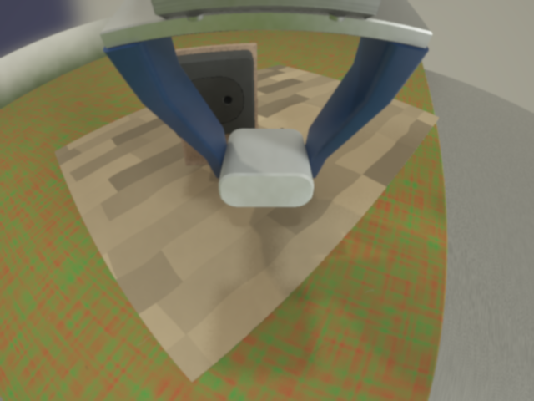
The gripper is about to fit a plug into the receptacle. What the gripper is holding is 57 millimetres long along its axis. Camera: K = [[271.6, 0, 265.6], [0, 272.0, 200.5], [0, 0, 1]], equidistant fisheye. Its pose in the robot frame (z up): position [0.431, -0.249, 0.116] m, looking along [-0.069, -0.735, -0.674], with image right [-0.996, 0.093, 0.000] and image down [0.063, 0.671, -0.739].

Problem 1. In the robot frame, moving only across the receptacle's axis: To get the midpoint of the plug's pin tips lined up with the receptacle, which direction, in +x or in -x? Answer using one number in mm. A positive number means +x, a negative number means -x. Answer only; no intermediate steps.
31.2
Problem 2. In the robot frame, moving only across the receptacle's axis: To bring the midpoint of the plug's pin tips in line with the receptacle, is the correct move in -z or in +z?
+z
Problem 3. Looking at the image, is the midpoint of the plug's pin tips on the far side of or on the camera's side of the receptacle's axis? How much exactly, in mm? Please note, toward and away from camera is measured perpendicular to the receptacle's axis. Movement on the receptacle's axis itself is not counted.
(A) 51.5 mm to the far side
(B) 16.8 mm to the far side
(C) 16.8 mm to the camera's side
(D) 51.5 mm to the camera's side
B
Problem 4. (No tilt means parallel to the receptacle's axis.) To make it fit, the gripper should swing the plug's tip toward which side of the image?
Left
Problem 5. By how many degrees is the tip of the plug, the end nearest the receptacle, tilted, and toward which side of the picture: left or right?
5° to the right
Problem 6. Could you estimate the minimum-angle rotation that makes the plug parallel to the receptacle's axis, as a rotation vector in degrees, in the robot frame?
[0, 0, 5]
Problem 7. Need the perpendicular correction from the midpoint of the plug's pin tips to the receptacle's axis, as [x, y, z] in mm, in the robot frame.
[31.2, 0.0, 17.8]
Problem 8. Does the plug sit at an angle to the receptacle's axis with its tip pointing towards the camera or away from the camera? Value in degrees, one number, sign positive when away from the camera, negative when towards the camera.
0
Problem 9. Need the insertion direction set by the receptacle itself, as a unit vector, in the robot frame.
[0.00, -1.00, 0.00]
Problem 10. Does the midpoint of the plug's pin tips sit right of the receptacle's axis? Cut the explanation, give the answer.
Yes
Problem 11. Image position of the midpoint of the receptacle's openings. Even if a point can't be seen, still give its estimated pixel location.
(211, 101)
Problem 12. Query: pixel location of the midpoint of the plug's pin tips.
(266, 130)
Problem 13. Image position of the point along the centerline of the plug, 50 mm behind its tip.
(266, 182)
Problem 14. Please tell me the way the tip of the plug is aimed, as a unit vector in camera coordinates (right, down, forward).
[0.00, -0.67, 0.74]
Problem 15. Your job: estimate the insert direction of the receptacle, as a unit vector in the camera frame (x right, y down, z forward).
[-0.09, -0.67, 0.74]
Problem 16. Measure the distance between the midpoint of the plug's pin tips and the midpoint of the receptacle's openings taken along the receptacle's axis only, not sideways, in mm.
7.9 mm
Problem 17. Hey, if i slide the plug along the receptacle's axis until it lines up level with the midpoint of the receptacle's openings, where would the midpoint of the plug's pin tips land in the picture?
(264, 124)
